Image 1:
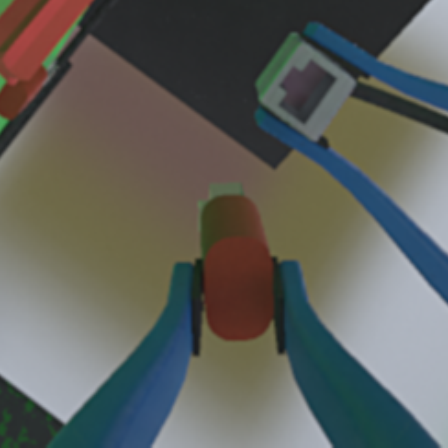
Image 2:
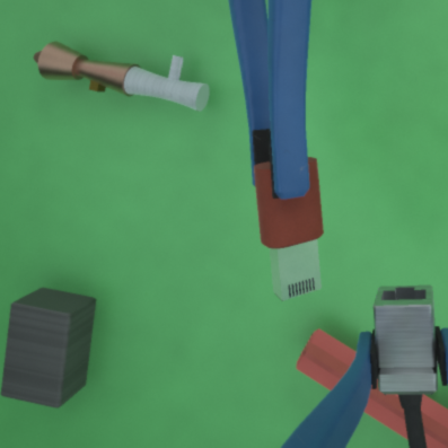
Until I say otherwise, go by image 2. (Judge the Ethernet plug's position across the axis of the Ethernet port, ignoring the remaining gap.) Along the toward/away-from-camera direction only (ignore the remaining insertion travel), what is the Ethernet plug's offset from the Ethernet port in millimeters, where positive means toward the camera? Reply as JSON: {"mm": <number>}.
{"mm": -5.4}

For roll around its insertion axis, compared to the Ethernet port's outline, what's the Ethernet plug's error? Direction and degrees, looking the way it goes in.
Counterclockwise 37°

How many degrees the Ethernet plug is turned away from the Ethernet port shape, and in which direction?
37° counterclockwise

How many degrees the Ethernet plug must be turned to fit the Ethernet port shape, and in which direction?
37° clockwise

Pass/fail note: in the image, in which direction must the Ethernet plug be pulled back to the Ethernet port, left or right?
Right

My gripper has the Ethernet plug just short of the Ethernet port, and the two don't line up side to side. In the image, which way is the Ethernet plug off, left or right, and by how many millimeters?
Left, 29.0 mm

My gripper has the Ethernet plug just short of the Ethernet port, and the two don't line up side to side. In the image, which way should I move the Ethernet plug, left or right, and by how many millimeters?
Right, 29.0 mm

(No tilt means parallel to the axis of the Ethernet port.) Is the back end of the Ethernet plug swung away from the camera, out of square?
No
